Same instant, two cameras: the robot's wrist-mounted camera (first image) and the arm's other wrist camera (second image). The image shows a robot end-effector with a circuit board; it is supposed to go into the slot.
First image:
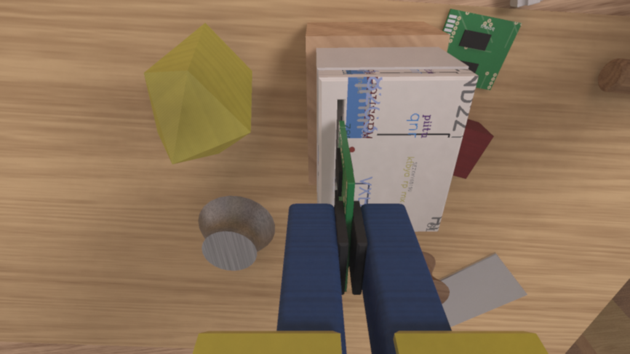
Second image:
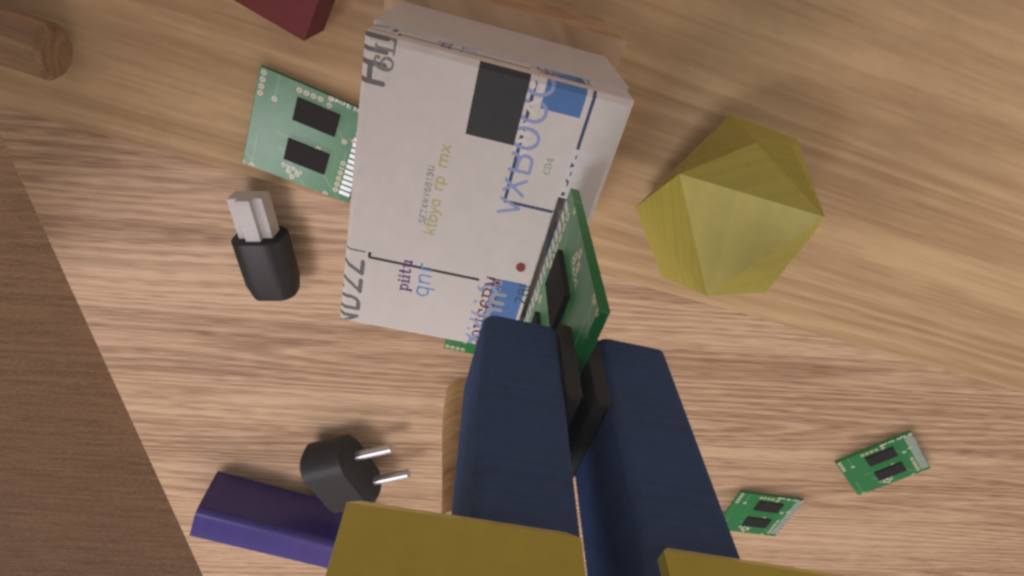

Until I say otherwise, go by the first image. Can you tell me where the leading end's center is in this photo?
(339, 168)
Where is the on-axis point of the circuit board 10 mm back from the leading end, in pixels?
(341, 184)
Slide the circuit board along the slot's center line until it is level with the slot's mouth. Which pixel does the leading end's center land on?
(338, 161)
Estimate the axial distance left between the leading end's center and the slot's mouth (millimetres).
4.5
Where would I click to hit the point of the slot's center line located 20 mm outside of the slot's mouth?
(343, 182)
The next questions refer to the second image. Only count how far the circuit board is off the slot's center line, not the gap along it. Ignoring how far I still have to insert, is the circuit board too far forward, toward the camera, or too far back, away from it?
It's too far forward.
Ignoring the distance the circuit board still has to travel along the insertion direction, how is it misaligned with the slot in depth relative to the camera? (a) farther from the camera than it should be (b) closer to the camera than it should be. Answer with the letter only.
b
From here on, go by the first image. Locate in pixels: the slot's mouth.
(339, 149)
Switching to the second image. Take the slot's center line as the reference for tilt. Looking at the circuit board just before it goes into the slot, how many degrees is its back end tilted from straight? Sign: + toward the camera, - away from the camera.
-2°
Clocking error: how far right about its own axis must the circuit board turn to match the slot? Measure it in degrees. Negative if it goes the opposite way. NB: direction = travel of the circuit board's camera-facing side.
-1
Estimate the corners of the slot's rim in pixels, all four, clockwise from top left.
(558, 197), (569, 200), (524, 333), (515, 331)
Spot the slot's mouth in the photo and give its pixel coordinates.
(540, 270)
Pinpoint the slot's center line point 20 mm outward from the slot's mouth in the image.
(545, 329)
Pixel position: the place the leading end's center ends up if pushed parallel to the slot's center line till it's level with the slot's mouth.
(546, 251)
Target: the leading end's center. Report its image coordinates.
(548, 263)
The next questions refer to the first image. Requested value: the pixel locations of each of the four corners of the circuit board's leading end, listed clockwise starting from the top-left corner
(338, 120), (344, 120), (339, 209), (335, 209)
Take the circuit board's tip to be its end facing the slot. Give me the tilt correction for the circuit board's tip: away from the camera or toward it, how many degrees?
Toward the camera, 2°
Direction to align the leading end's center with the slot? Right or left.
Right
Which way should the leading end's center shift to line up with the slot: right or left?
Right
